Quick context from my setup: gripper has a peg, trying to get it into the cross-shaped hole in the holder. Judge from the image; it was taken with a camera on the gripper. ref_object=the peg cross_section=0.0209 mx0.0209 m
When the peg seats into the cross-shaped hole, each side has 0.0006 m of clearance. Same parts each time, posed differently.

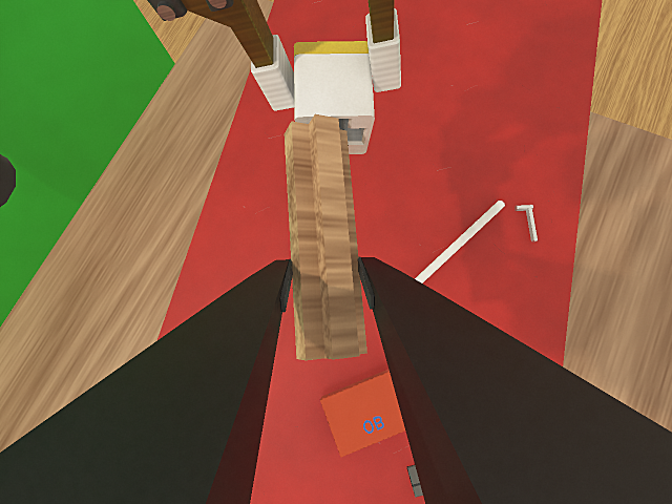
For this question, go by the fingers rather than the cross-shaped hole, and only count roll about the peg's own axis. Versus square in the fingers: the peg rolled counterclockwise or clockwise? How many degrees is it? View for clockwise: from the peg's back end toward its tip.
22.6° clockwise
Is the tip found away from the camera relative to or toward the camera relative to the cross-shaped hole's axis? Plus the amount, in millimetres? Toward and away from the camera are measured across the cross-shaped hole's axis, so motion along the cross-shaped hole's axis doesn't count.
5.0 mm toward
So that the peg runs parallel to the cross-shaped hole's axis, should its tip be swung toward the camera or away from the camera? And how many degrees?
0.1° away
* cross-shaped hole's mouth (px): (333, 137)
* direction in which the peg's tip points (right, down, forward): [-0.07, -0.98, 0.19]

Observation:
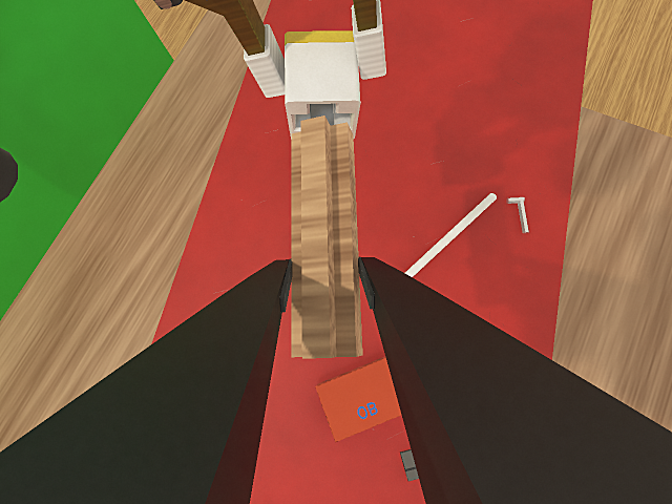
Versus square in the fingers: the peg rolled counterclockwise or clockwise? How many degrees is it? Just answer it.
18.7° counterclockwise
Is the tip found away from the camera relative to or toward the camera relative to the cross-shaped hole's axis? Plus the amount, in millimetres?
8.6 mm toward
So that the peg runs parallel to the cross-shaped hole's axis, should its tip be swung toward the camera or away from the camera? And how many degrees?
2.0° toward
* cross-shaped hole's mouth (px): (322, 122)
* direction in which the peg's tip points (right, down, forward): [-0.02, -0.97, 0.23]

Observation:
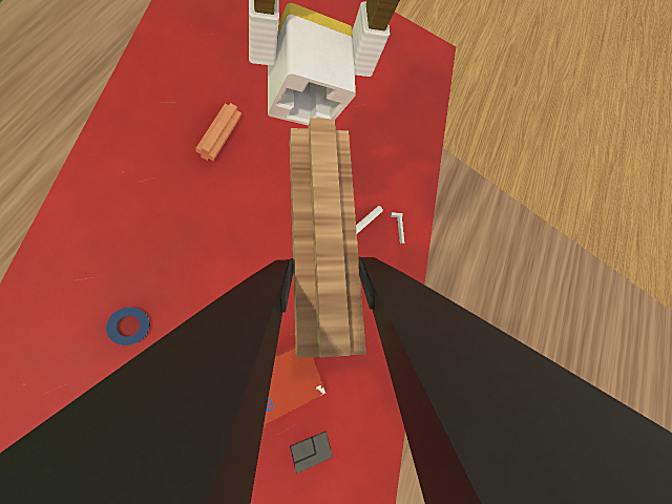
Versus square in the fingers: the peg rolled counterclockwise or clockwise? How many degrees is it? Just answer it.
8.3° clockwise
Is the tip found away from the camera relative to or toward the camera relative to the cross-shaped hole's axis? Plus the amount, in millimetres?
5.7 mm toward
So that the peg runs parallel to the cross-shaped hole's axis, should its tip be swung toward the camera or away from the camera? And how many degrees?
3.6° toward
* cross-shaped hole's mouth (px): (310, 104)
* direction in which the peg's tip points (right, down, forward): [-0.06, -0.97, 0.25]

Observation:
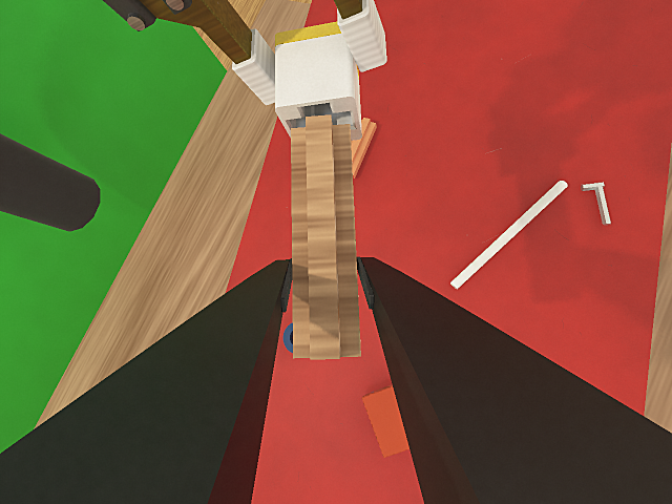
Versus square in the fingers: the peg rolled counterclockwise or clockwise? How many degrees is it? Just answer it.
6.0° counterclockwise
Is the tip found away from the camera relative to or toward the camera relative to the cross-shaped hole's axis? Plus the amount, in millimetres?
0.6 mm toward
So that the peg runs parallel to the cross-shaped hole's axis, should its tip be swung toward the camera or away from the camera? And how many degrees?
0.0°
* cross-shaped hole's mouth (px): (321, 124)
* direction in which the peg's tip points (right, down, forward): [-0.03, -0.98, 0.20]

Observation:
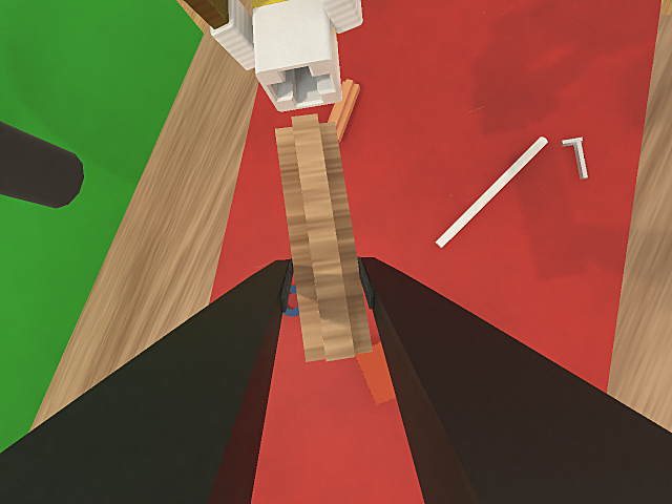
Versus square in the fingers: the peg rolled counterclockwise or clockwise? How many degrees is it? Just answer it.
0.8° clockwise
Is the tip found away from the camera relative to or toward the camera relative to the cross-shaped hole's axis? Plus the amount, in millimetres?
4.9 mm toward
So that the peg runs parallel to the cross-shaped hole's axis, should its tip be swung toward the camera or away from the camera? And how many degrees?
3.2° toward
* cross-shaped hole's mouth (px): (302, 88)
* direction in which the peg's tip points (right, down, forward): [-0.15, -0.98, 0.16]

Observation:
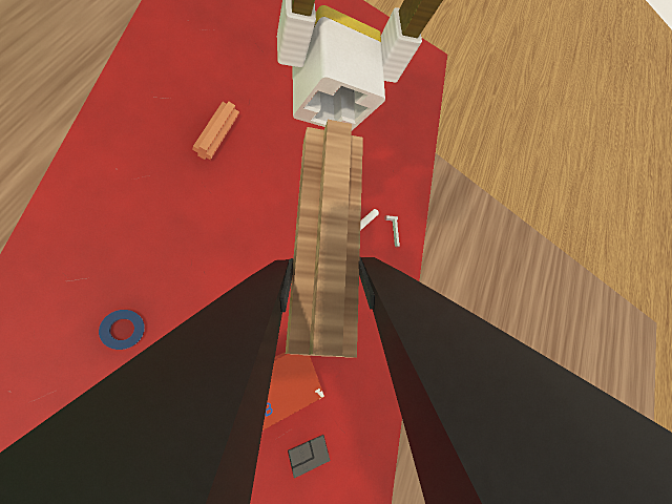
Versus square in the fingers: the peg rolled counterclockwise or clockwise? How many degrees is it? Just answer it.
12.1° clockwise
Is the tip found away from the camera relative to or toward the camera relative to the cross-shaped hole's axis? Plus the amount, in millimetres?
3.1 mm toward
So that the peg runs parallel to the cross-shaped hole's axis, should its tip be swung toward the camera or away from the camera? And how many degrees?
6.0° toward
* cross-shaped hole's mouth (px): (337, 108)
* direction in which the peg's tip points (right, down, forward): [0.05, -0.96, 0.29]

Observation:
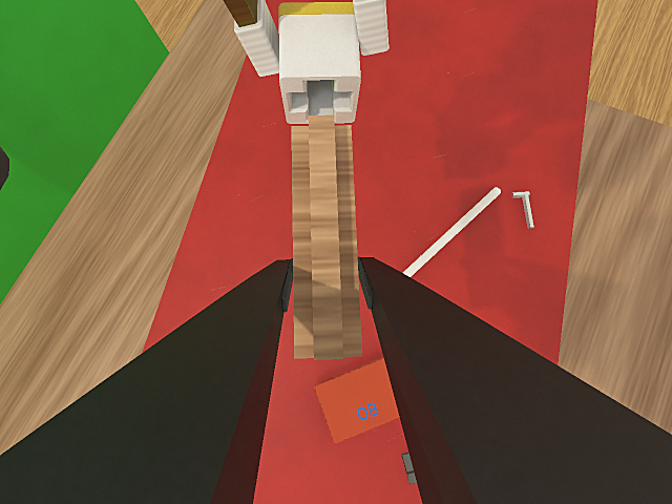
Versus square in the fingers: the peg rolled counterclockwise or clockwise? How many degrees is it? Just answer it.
0.0°
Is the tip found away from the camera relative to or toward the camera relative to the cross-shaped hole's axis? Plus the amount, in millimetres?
0.0 mm
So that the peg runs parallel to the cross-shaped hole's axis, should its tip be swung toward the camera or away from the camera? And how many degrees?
0.0°
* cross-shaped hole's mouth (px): (320, 102)
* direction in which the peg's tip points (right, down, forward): [-0.03, -0.98, 0.19]

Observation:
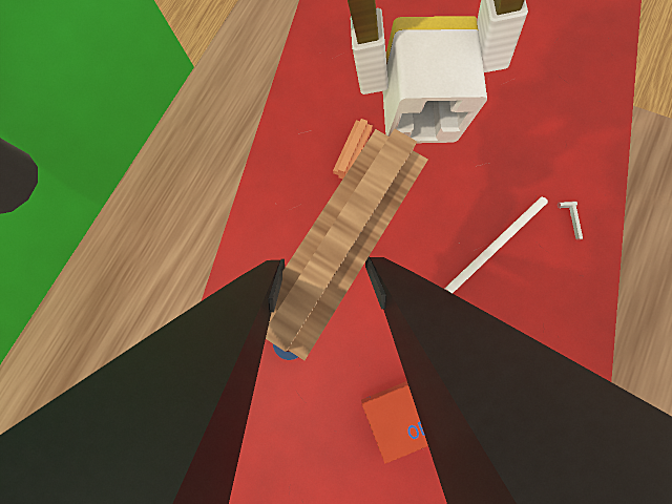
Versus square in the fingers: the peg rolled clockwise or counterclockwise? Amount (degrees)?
0.4° counterclockwise
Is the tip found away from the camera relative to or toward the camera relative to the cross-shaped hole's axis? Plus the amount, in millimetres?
2.5 mm away
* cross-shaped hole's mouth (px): (431, 122)
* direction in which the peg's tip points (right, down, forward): [0.53, -0.83, 0.15]
